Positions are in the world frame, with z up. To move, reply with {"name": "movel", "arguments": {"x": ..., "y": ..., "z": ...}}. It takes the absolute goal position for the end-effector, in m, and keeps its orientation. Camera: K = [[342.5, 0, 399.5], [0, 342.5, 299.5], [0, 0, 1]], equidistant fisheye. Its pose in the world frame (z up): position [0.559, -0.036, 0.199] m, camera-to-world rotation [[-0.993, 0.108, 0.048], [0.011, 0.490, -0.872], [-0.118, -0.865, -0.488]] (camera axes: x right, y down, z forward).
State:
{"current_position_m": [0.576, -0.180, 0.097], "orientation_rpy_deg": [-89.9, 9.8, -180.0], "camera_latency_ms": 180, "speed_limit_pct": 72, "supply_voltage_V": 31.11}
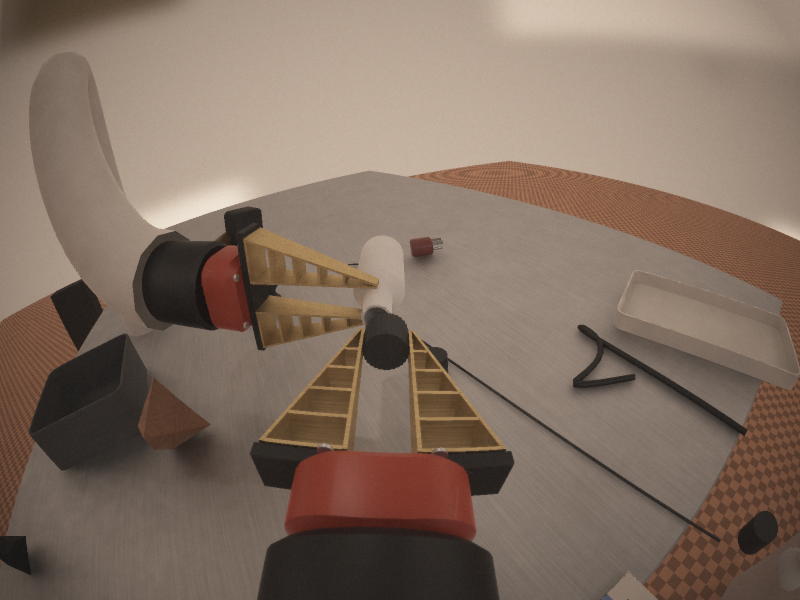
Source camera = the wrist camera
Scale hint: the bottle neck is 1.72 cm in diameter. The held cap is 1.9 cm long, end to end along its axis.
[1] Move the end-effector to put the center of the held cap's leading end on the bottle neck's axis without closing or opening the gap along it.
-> {"name": "movel", "arguments": {"x": 0.582, "y": -0.180, "z": 0.098}}
